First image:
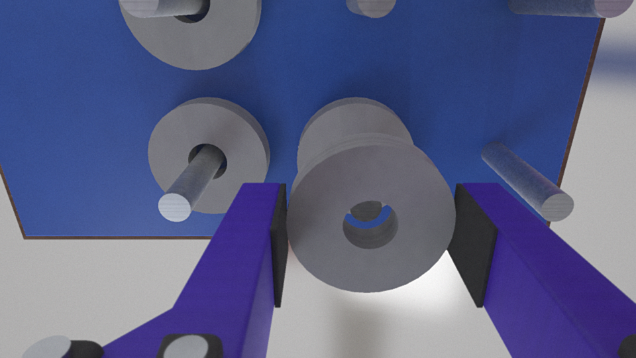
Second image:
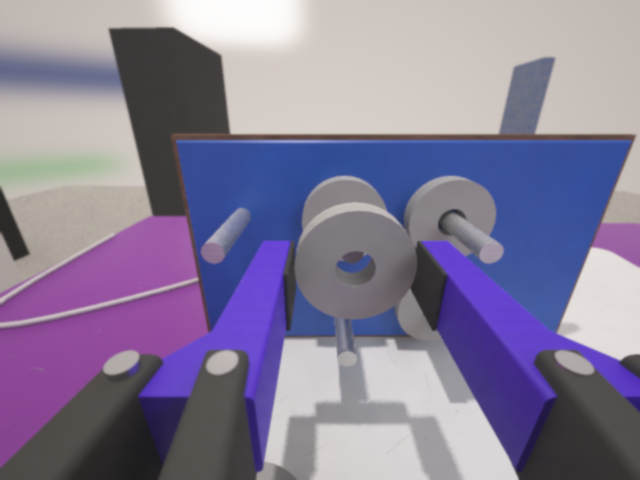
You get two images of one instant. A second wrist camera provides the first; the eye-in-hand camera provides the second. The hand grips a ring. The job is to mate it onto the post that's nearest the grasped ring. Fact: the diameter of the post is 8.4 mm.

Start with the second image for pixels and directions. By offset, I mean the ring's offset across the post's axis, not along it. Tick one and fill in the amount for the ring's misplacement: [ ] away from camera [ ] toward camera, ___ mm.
Away from camera, 0.9 mm
